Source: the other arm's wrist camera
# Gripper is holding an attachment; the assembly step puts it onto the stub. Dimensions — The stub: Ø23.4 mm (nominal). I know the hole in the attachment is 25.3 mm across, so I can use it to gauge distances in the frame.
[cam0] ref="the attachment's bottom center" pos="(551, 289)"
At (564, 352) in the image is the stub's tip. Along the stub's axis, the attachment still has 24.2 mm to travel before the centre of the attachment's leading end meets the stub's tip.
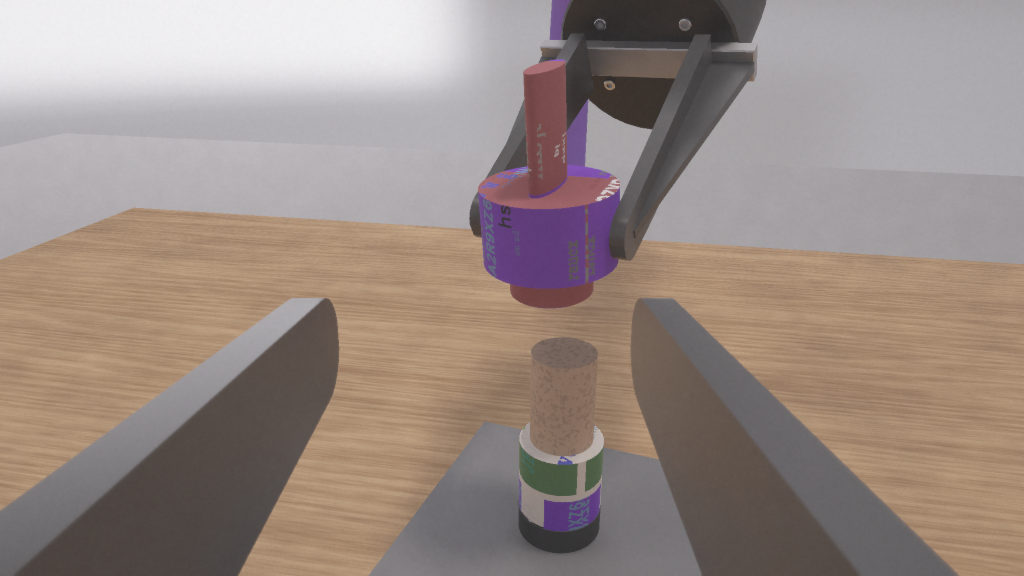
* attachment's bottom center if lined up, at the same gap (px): (566, 288)
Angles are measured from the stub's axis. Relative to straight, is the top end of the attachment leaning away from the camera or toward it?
It leans 4 degrees toward the camera.
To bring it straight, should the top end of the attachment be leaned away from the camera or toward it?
Lean it 4 degrees away from the camera.
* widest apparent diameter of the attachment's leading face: 83 px
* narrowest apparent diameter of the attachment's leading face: 37 px
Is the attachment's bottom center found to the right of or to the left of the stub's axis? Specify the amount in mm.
5 mm left
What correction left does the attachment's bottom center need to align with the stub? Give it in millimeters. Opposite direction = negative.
-5
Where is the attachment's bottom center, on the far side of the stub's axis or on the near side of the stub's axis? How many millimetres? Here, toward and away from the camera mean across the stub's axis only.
1 mm to the near side
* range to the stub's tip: 24.2 cm
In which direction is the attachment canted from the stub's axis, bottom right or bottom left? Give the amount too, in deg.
3° right
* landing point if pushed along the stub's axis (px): (550, 353)
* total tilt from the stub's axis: 5°
